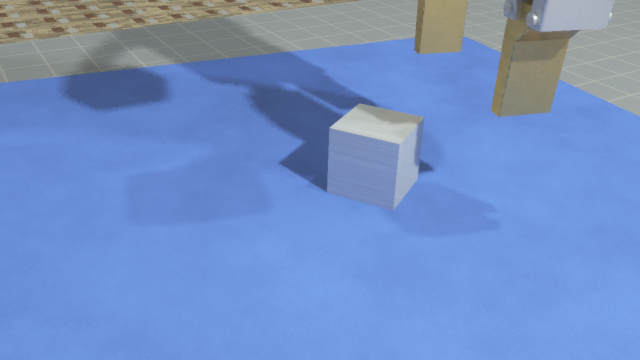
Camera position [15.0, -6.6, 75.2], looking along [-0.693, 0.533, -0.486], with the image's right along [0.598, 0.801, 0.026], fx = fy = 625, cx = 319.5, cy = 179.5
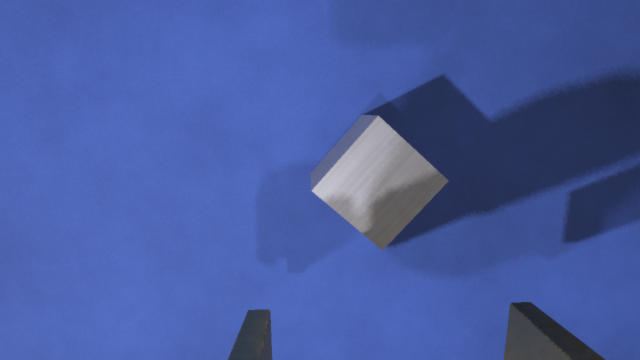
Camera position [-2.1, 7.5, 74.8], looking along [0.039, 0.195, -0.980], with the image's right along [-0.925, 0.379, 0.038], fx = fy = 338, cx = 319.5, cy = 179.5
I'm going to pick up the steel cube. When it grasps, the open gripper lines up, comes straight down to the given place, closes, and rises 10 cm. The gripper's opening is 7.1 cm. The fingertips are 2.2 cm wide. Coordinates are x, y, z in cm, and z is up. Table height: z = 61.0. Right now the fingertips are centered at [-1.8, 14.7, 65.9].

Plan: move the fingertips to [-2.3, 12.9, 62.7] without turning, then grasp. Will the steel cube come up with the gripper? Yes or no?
No

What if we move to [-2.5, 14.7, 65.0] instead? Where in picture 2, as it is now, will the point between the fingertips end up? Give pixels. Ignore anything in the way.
[403, 313]

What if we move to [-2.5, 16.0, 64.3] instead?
[410, 333]

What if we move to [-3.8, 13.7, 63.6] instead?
[415, 254]

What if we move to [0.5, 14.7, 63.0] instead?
[317, 312]

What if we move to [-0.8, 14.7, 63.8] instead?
[349, 310]
